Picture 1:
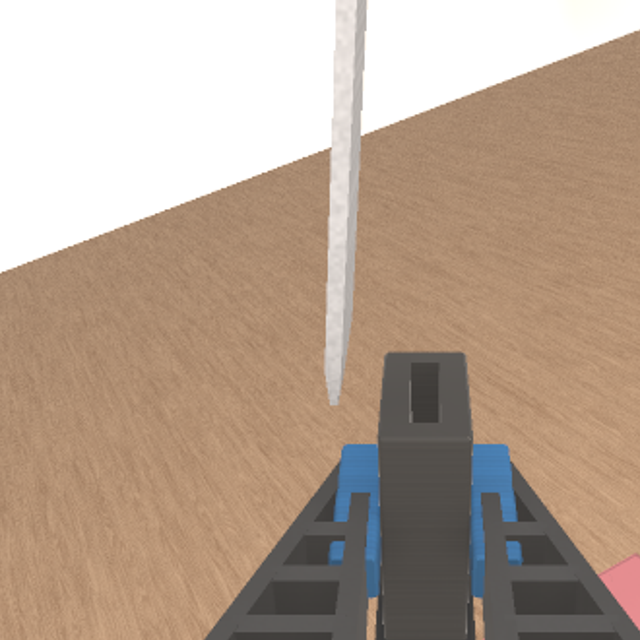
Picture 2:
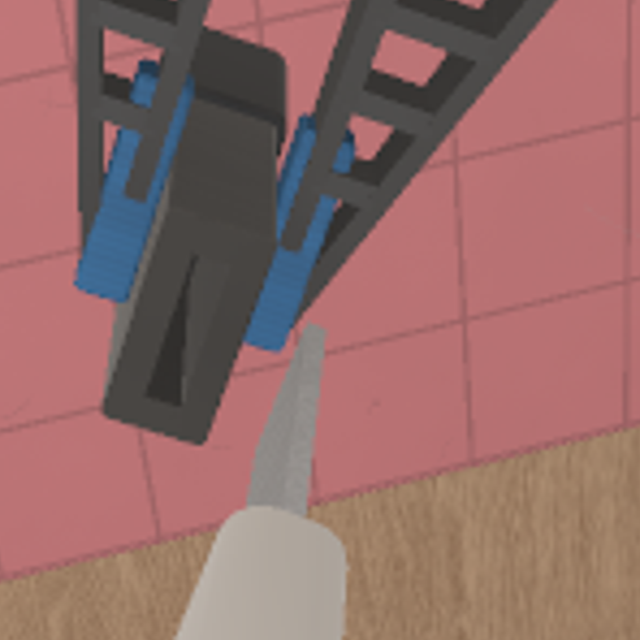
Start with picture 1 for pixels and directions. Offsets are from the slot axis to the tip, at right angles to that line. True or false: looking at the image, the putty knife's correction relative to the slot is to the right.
True
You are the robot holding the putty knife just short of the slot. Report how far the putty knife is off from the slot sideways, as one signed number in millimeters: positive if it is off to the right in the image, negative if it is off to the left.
-13.4 mm
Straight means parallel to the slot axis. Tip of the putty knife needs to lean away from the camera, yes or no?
No
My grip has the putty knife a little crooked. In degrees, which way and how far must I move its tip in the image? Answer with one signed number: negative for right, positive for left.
-5°
